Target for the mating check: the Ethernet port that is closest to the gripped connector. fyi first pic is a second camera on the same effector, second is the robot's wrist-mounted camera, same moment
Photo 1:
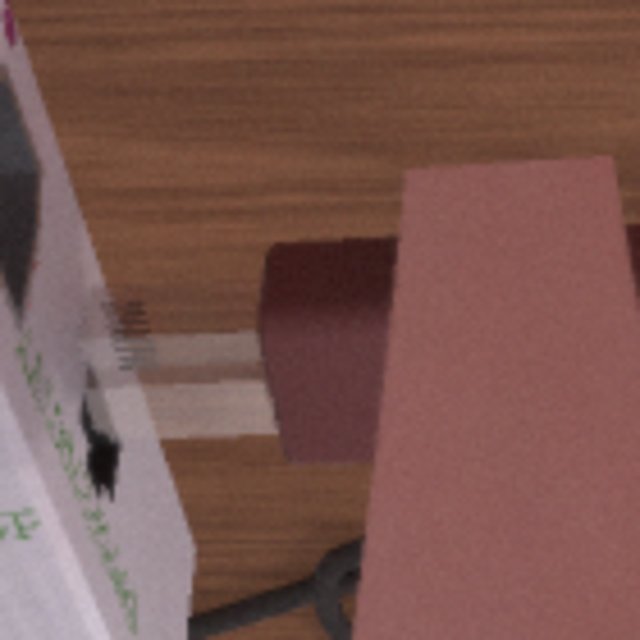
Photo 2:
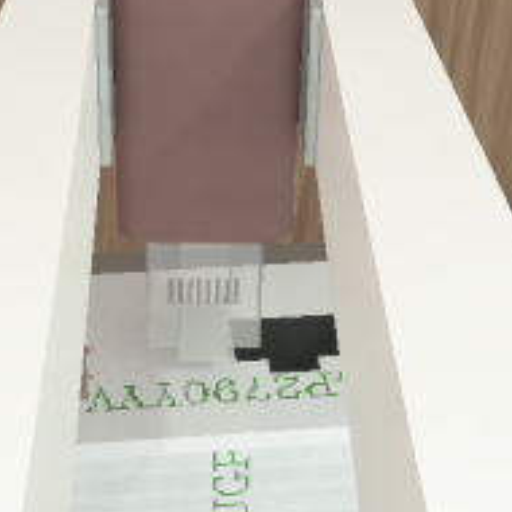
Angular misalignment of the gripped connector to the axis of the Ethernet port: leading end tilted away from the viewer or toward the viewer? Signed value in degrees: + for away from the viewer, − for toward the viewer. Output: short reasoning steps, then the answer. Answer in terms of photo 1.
If it were straight, the gripped connector would be seen about 75° from end-on
It's seen about 75° from end-on
Its tail end leans 75 - 75 = 0°
=> 0
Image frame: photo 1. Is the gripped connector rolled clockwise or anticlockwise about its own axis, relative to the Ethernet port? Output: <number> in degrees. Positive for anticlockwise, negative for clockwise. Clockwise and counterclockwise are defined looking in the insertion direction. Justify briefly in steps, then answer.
Across its leading end, its midline runs from (82, 312) to (113, 413)
Matched to the Ethernet port, that would run from (81, 317) to (114, 408)
So it's rolled about 5° clockwise
=> -5
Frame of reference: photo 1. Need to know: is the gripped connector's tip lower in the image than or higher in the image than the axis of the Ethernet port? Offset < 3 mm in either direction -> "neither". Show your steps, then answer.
Leading end at (98, 364), Ethernet port at (101, 433)
Gap along the axis ≈ 2.0 mm
Pushed straight in, it lands at (75, 366)
Its miss has a component of 68.4 px toward the top of the picture
Scale that way ≈ 11.74 px/mm
Offset = 68.4 / 11.74 = 5.8 mm
=> higher
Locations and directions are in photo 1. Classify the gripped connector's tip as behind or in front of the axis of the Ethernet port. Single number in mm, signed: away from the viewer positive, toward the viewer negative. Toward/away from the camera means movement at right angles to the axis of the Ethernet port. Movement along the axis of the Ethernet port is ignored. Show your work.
Photo 1: leading end at (98, 364), Ethernet port at (101, 433)
Photo 2: leading end at (203, 328), Ethernet port at (287, 337)
Let g be the gap along the axis, d the offset away from photo 1's camera, and s the offset downward in photo 1
s ≈ -5.8 mm
In photo 1 it looks 0.1 mm out along the axis: 0.97 g + 0.25 d = 0.1
In photo 2 it looks -8.9 mm across the axis (right is positive): 0.63 d + 0.78 s = -8.9
Solving: g = 1.9 mm, d = -6.9 mm
=> -6.9
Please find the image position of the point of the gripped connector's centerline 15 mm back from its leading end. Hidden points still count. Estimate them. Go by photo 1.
(277, 355)
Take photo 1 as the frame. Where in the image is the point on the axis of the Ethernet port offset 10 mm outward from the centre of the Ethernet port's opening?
(214, 425)
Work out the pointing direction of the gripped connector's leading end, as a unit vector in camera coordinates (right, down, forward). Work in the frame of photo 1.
[-1.00, 0.05, 0.04]
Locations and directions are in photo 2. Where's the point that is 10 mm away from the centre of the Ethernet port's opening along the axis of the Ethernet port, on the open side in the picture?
(290, 260)
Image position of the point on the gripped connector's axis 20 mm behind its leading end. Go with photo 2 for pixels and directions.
(205, 170)
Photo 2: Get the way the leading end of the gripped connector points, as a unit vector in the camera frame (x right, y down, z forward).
[0.00, 0.88, 0.47]
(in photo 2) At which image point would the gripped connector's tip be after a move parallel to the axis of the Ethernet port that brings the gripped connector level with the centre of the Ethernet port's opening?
(203, 343)
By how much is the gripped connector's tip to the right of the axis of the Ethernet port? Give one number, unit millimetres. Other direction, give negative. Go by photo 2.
-8.9
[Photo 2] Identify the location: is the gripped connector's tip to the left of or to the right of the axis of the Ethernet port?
left
